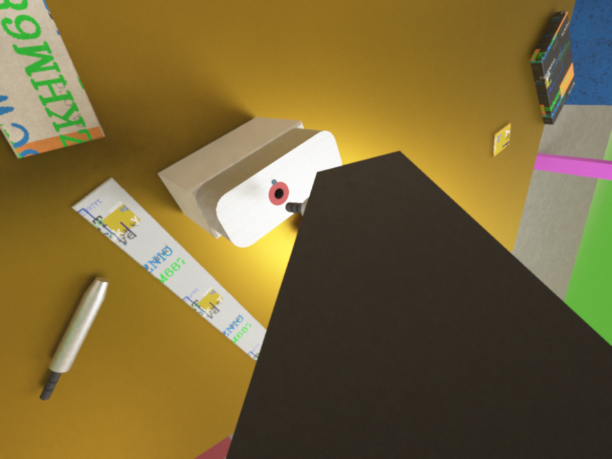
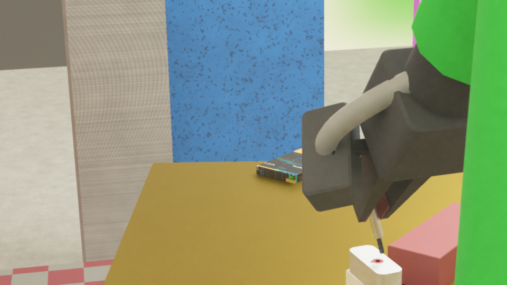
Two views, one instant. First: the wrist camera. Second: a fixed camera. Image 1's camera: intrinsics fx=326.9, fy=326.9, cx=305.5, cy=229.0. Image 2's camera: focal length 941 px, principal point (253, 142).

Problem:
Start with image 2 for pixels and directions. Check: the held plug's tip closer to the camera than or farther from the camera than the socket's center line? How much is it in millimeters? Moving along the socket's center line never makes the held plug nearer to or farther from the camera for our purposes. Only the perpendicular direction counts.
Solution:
0 mm
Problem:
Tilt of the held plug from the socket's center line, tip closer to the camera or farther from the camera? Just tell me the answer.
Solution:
Farther
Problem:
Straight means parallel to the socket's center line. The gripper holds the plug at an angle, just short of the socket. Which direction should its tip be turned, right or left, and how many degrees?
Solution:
Left, 12 degrees
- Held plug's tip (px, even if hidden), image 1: (288, 207)
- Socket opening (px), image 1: (279, 193)
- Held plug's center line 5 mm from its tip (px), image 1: (296, 207)
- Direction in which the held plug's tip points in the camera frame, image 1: [-0.52, -0.10, 0.85]
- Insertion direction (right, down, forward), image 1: [-0.61, -0.29, 0.74]
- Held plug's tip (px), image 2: (382, 252)
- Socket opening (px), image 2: (377, 261)
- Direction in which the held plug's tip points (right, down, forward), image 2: [0.25, 0.90, 0.36]
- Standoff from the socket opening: 7 mm
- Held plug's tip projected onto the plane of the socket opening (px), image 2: (382, 261)
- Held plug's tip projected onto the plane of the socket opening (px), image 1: (277, 202)
